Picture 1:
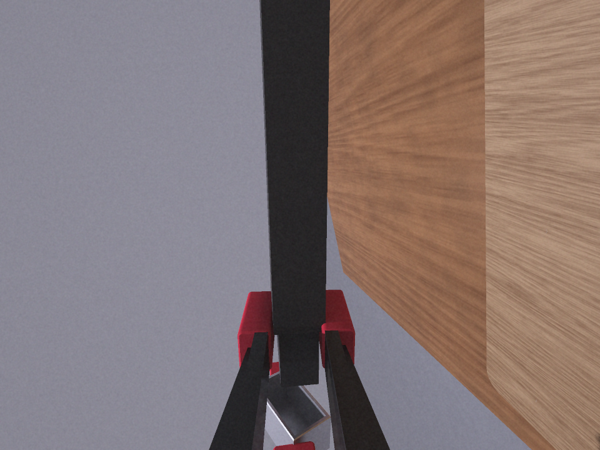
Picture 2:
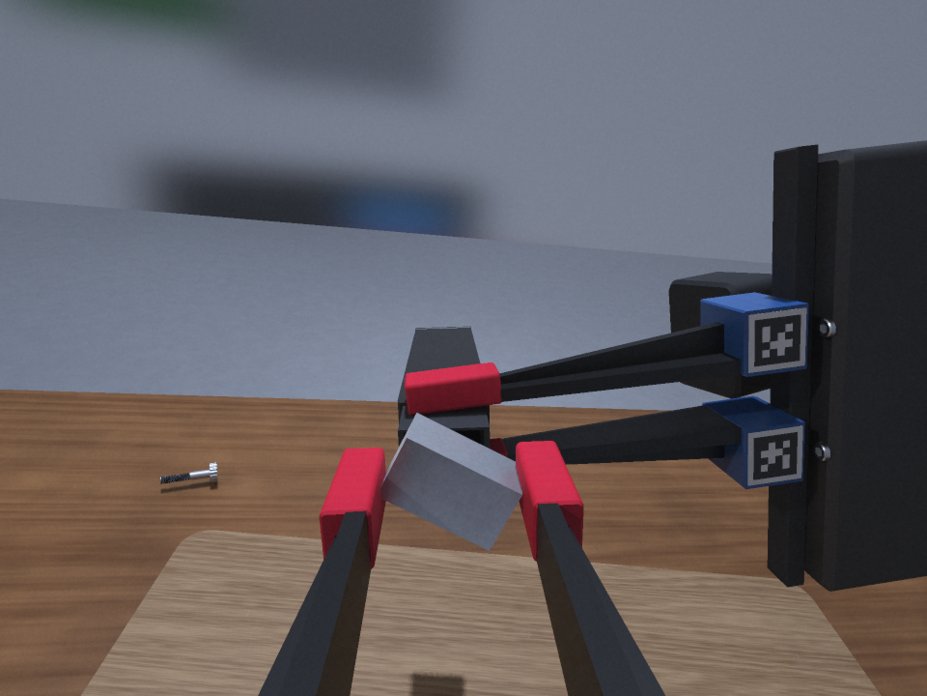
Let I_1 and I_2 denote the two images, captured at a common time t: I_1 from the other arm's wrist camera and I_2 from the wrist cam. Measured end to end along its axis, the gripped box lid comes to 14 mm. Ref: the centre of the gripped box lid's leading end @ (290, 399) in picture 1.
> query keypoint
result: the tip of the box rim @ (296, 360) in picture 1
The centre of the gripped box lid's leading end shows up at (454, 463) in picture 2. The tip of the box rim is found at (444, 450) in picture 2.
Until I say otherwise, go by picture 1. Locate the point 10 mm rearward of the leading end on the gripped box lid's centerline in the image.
(290, 421)
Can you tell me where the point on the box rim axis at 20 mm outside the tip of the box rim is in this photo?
(296, 410)
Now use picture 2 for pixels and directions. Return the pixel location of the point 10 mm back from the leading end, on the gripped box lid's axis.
(450, 485)
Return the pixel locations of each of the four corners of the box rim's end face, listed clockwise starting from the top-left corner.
(397, 430), (489, 427), (490, 469), (400, 473)
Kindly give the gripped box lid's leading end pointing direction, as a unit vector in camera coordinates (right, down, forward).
[0.05, -0.23, 0.97]
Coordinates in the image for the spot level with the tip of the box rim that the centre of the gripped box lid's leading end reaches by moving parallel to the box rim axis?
(453, 440)
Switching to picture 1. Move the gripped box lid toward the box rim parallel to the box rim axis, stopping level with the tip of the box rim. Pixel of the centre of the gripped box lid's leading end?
(289, 365)
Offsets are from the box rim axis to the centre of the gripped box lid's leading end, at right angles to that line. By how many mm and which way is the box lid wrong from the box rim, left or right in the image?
2.2 mm left
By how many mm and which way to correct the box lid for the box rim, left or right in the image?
2.2 mm right
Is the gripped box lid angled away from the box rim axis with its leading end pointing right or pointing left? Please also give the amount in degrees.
0°
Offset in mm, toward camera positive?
2.3 mm
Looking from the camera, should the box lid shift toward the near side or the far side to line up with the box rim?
Far side
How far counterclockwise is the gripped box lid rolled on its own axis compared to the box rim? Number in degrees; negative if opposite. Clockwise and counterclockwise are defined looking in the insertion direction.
-28
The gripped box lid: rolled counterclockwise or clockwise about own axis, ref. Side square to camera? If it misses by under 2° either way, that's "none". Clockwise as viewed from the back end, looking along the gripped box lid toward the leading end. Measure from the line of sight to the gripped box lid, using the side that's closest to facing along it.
clockwise
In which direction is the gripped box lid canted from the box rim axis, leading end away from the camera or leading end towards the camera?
towards
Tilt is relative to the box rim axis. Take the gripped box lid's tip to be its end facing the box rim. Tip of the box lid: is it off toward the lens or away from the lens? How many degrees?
Toward the lens, 5°
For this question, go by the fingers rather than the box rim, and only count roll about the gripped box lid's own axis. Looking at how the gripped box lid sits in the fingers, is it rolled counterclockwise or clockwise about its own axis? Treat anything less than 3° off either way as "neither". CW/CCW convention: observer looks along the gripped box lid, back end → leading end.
clockwise
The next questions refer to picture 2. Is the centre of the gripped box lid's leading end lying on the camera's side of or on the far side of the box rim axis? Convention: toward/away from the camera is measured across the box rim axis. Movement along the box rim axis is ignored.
camera's side
